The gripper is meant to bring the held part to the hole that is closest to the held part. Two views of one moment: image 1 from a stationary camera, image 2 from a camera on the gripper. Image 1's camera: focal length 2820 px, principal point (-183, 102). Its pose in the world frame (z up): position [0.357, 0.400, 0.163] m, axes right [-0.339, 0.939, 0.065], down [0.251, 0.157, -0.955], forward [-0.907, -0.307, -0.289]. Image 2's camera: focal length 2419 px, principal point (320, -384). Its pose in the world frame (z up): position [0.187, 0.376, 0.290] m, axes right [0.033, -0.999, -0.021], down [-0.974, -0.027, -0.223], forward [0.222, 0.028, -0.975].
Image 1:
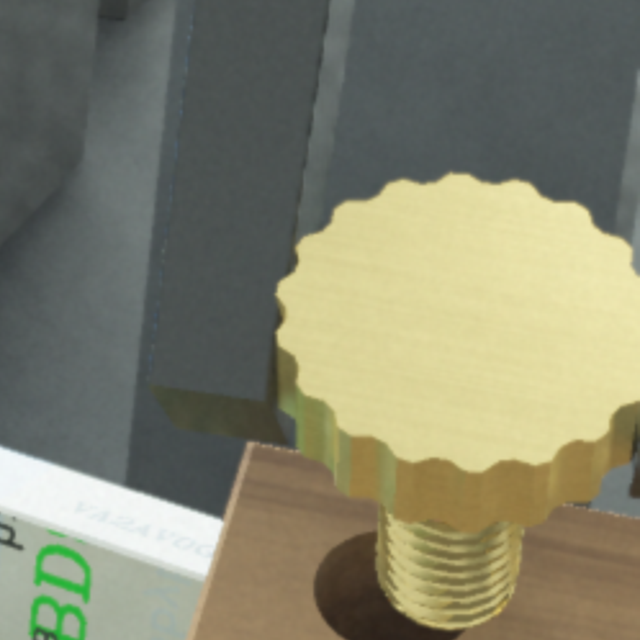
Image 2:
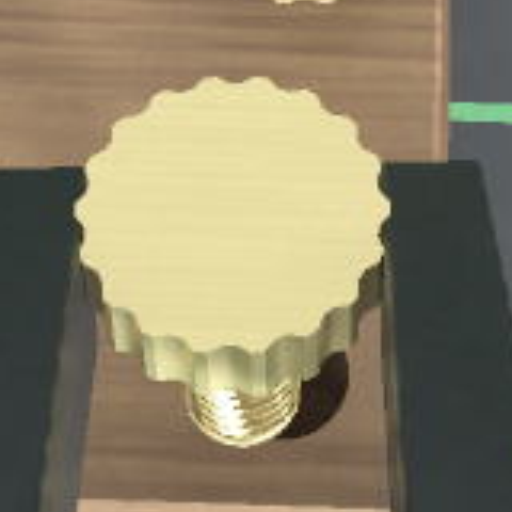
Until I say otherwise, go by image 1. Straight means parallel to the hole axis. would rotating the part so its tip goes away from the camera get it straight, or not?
no
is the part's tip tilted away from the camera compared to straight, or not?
yes
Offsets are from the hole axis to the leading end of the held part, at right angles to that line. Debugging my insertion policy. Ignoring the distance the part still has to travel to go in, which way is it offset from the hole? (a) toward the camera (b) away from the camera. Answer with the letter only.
b
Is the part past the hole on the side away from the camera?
Yes
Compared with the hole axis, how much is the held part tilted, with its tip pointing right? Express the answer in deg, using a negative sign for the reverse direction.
1
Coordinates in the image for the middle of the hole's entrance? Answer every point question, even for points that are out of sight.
(394, 592)
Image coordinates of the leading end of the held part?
(446, 574)
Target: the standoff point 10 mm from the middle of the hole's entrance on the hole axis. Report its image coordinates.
(401, 499)
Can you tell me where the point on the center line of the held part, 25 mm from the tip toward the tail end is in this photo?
(462, 359)
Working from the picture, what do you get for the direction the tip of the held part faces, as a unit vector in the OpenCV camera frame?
[0.12, 0.68, 0.73]
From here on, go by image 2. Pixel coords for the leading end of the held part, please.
(242, 393)
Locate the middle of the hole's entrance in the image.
(282, 374)
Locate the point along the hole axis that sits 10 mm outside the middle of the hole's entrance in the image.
(280, 327)
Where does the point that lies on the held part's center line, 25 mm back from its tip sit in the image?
(234, 239)
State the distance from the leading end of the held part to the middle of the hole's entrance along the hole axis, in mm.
0.6 mm
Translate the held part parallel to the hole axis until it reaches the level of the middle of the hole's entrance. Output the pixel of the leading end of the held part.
(243, 396)
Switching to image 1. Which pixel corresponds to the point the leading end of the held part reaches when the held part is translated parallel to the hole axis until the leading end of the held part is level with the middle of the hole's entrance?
(446, 579)
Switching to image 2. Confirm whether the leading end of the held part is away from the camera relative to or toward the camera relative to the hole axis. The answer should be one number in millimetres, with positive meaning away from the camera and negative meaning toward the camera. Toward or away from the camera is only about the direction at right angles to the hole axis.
-1.7
